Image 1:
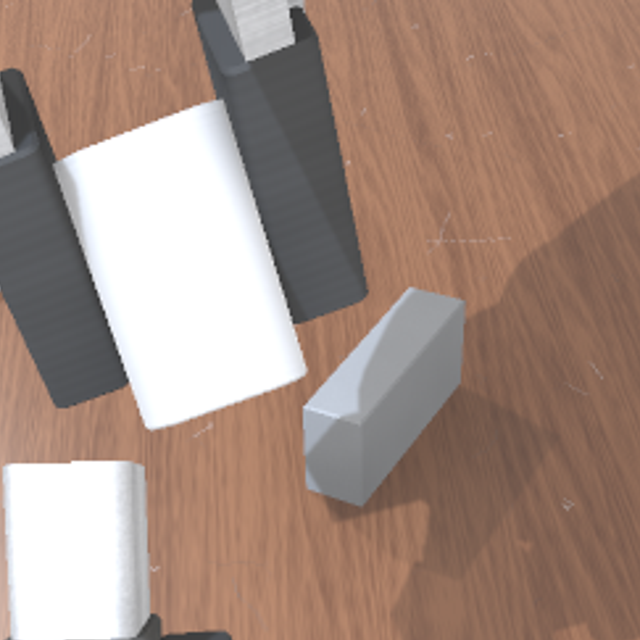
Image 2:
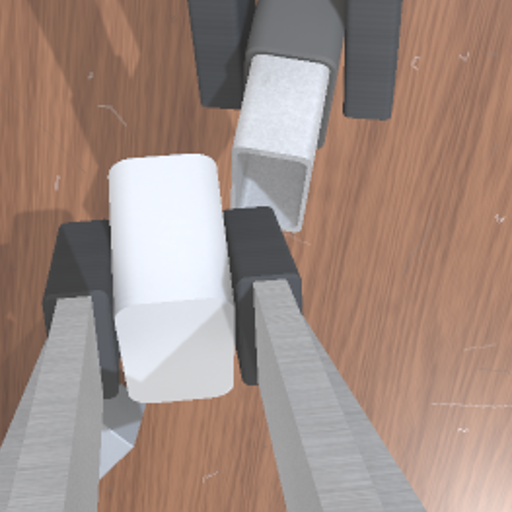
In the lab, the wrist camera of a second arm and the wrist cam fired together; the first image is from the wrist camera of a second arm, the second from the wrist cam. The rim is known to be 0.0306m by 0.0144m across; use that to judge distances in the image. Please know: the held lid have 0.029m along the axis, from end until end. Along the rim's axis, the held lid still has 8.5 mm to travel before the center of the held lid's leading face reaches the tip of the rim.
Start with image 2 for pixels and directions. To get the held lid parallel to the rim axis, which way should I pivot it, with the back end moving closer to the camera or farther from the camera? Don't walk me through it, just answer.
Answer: farther

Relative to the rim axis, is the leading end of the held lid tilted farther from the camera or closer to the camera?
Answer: farther

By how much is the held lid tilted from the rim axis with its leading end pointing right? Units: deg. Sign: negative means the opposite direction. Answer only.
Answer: -16

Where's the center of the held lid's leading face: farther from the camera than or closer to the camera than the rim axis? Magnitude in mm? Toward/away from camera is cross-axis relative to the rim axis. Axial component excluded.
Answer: 1.8 mm farther

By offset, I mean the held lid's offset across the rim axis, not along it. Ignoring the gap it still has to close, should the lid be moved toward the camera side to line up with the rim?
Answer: Yes

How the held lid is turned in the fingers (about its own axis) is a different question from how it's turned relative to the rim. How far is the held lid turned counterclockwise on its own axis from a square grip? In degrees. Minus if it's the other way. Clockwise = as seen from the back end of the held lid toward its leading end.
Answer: 0

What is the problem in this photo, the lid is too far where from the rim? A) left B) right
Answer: A

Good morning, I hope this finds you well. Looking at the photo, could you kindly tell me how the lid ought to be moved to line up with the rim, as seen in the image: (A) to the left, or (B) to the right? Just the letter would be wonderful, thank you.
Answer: B

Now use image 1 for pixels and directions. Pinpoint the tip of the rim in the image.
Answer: x=79, y=466

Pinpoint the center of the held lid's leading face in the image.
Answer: x=222, y=390

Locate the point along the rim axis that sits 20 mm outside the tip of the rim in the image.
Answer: x=72, y=299

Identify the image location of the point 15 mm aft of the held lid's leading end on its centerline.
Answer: x=181, y=267

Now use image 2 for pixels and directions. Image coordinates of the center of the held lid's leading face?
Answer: x=166, y=215

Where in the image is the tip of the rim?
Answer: x=268, y=192

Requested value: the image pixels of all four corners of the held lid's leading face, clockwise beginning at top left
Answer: x=105, y=159, x=216, y=150, x=217, y=263, x=123, y=271

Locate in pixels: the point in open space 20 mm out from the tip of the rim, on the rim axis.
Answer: x=249, y=289

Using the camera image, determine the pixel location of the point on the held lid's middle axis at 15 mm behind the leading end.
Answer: x=172, y=283

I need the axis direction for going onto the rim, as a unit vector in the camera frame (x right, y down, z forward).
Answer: [0.20, -0.89, 0.41]

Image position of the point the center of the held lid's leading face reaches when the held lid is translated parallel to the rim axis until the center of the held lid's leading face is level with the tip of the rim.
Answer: x=176, y=176

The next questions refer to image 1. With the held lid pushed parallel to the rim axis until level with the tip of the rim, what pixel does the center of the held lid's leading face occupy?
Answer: x=224, y=460

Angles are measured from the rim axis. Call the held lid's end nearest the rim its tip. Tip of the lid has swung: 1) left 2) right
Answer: 2
